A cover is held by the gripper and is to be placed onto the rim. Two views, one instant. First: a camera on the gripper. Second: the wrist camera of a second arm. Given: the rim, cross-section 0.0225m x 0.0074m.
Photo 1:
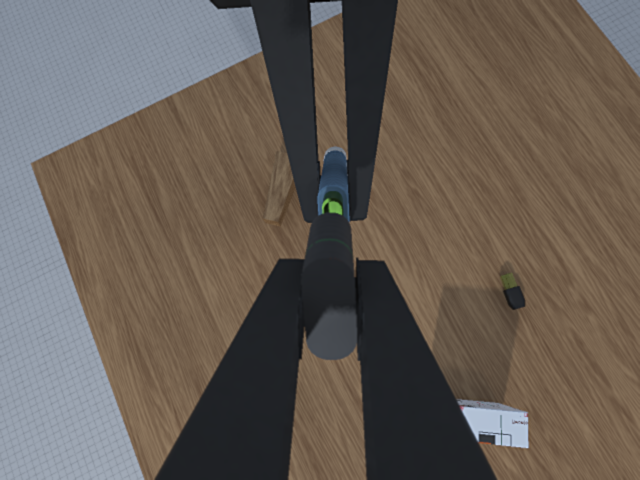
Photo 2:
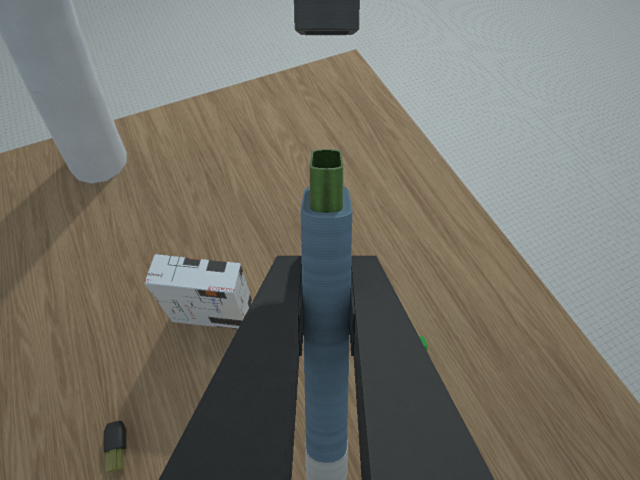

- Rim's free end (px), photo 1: (333, 228)
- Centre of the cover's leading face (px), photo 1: (332, 254)
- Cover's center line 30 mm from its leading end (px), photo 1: (330, 302)
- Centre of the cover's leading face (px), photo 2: (326, 33)
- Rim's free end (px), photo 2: (326, 158)
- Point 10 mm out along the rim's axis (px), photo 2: (326, 113)
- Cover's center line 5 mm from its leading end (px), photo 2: (326, 6)
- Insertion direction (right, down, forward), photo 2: [0.00, 0.92, 0.38]
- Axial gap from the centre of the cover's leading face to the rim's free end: 26.3 mm
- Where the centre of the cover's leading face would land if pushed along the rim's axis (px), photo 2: (326, 159)
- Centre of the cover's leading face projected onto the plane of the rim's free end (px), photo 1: (333, 226)

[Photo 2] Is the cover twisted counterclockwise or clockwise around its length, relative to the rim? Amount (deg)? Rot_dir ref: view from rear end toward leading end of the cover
0.0°

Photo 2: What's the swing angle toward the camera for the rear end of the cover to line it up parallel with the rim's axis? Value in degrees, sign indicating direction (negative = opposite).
0.0

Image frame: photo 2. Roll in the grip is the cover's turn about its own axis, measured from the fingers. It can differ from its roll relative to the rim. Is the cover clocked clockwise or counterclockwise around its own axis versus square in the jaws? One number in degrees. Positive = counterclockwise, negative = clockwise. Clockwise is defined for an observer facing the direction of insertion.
4.0

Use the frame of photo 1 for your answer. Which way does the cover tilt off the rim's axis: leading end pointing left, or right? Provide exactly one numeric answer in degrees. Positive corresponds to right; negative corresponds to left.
-0.1
